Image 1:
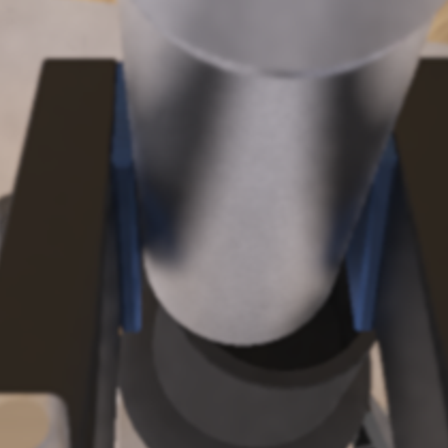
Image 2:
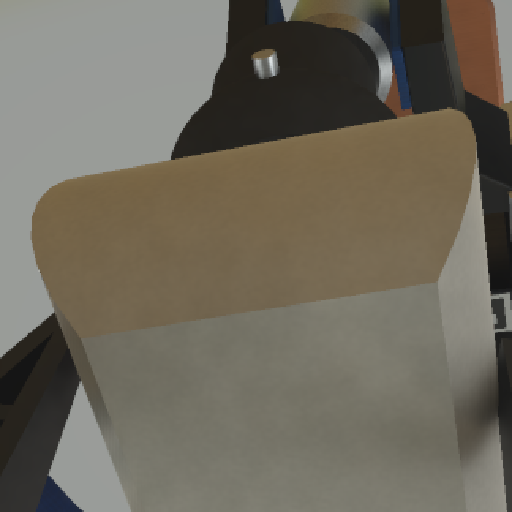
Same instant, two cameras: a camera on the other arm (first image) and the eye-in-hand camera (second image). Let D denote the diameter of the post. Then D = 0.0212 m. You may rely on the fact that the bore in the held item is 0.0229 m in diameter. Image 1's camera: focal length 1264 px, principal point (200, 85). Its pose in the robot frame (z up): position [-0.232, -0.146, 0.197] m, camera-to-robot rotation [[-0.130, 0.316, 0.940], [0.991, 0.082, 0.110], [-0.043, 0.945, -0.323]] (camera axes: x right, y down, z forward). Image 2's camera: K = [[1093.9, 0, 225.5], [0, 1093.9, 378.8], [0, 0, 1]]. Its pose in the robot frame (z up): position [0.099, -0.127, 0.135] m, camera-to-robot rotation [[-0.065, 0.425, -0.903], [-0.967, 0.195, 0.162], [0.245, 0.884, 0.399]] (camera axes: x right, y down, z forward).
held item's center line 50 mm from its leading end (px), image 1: (230, 402)
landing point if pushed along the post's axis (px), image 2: (301, 78)
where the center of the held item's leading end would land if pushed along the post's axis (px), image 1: (286, 246)
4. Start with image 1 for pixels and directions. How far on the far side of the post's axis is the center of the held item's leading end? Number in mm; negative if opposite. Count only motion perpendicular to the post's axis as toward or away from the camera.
+2
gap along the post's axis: 12 mm
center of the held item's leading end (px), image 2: (293, 101)
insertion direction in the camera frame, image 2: [0.16, -0.53, 0.83]
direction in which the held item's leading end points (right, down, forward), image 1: [0.10, -0.51, -0.85]
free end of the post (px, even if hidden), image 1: (240, 253)
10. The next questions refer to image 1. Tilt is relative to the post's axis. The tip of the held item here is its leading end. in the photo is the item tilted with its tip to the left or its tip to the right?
right
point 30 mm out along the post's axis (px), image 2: (314, 137)
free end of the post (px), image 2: (330, 77)
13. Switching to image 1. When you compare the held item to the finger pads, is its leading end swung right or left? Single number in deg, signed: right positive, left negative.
+4.1
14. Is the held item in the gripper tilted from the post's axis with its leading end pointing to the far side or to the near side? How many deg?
far side, 7.0 deg
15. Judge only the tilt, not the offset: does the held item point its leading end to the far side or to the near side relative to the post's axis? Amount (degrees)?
far side, 7.0 deg
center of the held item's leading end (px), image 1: (279, 277)
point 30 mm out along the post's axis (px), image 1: (232, 320)
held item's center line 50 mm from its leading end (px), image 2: (292, 258)
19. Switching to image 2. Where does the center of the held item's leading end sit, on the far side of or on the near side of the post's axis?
far side
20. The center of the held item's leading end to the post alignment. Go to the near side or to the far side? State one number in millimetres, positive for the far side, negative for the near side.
-2
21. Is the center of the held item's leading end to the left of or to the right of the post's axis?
left
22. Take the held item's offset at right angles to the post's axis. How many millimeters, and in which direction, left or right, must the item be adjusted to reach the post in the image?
5 mm, right
